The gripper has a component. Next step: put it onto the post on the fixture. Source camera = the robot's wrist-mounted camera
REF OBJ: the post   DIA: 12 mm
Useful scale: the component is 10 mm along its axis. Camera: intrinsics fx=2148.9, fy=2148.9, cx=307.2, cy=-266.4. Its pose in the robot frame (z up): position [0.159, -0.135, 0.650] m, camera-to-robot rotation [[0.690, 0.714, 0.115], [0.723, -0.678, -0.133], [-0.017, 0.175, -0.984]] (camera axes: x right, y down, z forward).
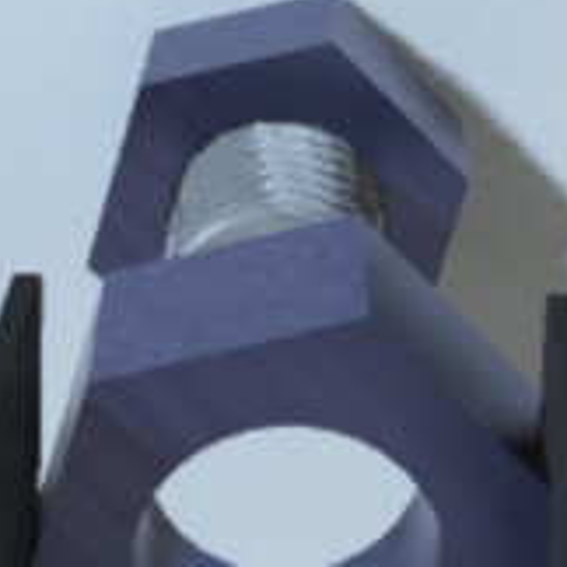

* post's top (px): [269, 322]
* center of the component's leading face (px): [285, 442]
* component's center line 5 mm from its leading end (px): [286, 503]
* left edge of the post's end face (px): [155, 314]
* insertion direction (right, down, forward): [0.02, -0.18, 0.98]
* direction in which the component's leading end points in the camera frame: [-0.02, -0.18, 0.98]
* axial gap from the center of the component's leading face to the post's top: 14.8 mm
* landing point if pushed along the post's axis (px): [293, 295]
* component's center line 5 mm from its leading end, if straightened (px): [281, 503]
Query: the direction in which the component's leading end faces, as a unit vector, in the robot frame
[-0.03, -0.03, -1.00]
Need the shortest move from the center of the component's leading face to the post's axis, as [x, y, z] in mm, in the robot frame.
[0.2, -1.9, 0.0]
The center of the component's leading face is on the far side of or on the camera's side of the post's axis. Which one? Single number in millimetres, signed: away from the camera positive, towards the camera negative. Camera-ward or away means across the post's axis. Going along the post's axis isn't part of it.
-1.5
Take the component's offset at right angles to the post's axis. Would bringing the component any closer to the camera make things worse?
Yes
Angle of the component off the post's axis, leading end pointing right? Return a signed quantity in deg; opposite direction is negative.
-2.3
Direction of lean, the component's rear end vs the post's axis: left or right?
right
